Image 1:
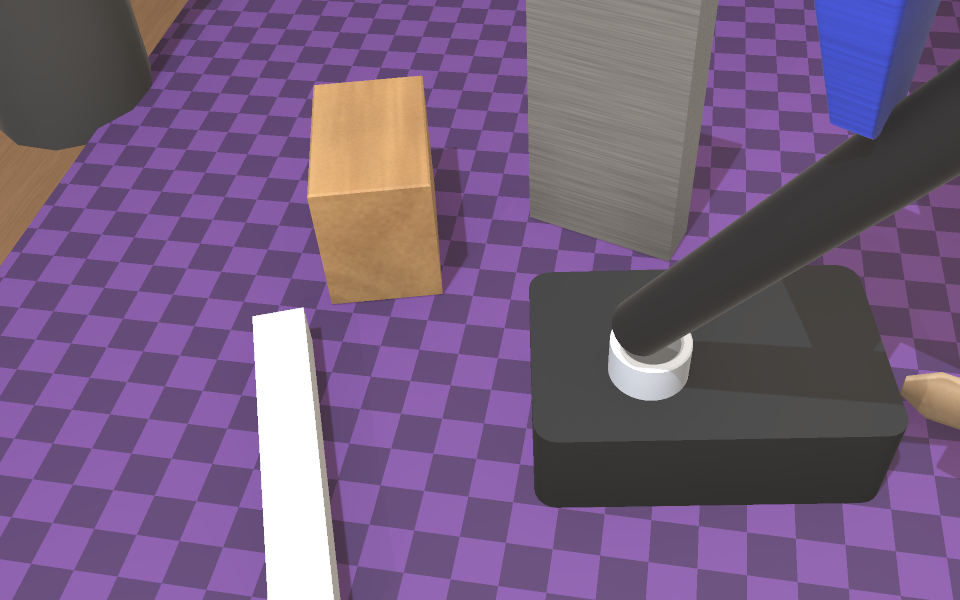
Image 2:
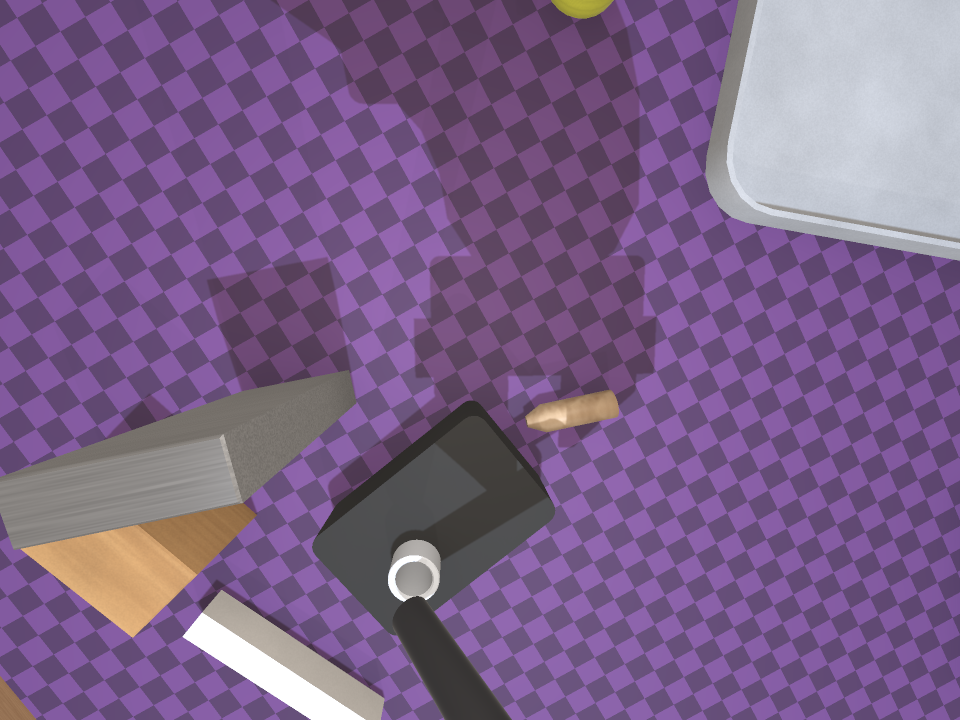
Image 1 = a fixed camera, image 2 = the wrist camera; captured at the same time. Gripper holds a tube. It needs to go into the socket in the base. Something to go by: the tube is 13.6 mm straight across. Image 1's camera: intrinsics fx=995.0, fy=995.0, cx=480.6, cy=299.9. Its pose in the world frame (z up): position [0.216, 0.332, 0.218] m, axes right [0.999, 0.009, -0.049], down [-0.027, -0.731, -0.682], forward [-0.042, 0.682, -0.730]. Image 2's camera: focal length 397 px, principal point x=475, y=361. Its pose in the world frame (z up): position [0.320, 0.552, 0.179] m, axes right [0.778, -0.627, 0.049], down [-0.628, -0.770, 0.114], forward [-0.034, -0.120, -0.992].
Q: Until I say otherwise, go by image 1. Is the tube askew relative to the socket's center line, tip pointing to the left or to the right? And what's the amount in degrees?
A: Left, 26 degrees
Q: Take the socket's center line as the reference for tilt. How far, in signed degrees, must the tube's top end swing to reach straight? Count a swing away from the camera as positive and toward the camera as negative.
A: +19°
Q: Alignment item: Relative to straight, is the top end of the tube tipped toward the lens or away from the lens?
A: The top end is tipped 19° toward the lens.
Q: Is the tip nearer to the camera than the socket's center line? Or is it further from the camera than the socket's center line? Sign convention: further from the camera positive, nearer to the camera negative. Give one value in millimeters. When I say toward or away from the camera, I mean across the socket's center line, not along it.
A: -5.3
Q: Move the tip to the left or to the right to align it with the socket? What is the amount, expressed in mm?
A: Right, 3.1 mm
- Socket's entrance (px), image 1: x=651, y=339
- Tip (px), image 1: x=639, y=327
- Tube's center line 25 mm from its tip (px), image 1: x=697, y=289
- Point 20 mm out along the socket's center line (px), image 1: x=658, y=280
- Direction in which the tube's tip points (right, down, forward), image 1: [-0.33, 0.33, 0.89]
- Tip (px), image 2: x=410, y=615
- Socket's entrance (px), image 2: x=413, y=580
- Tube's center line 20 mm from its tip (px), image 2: x=437, y=657
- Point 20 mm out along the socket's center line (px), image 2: x=407, y=620
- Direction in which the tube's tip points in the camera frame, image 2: [-0.56, -0.14, 0.82]
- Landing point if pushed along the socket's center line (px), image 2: x=413, y=595
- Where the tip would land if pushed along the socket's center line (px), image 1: x=636, y=355
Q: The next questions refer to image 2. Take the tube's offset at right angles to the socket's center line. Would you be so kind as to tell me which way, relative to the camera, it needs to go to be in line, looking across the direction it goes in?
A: Toward the camera
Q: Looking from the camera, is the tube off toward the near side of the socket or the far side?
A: Far side
